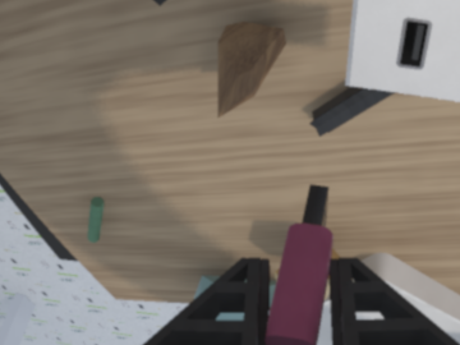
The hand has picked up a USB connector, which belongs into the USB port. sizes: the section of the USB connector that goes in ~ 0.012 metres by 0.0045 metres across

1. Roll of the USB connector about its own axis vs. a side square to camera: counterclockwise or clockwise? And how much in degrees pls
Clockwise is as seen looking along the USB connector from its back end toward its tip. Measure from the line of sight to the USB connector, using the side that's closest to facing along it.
counterclockwise, 6°
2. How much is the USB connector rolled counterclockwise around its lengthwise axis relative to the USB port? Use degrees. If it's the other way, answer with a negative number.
1
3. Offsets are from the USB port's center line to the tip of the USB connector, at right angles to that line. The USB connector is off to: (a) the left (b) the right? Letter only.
a
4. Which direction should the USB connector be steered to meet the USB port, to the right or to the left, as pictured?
It should be steered to the right.
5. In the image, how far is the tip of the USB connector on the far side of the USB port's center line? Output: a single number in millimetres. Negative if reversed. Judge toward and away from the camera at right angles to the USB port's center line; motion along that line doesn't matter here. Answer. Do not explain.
35.4
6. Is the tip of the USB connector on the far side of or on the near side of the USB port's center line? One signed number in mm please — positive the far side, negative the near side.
35.4
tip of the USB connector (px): (318, 200)
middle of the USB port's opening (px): (413, 44)
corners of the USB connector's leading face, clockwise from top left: (310, 183), (329, 186), (327, 216), (309, 213)
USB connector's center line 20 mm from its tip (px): (305, 270)
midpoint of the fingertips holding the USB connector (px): (299, 263)
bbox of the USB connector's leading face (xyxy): [309, 183, 329, 216]
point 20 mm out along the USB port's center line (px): (409, 104)
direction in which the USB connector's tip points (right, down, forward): [0.11, -0.74, 0.66]
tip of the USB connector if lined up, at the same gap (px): (409, 102)
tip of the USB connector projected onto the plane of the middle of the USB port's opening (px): (330, 142)
